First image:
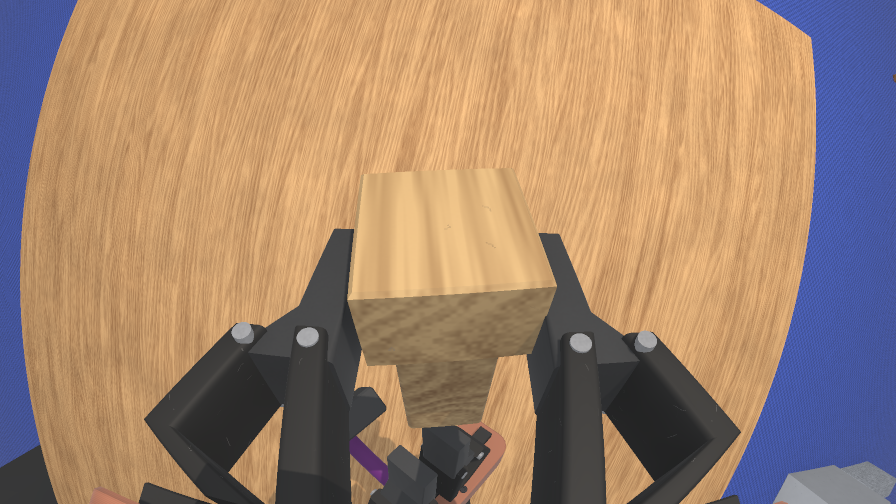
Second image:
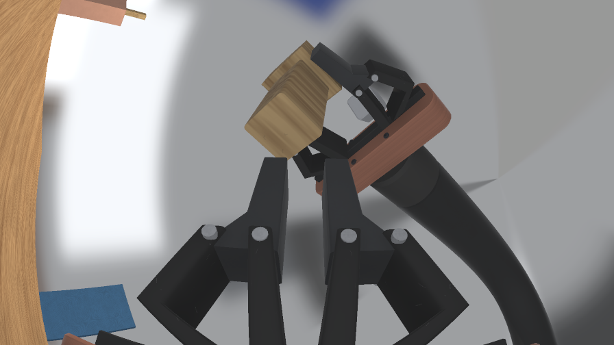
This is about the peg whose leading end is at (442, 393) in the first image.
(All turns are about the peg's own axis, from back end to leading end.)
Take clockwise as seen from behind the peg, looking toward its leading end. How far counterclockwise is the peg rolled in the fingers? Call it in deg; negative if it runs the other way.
6

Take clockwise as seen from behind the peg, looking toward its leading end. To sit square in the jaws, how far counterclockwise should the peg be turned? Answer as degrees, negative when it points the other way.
-6
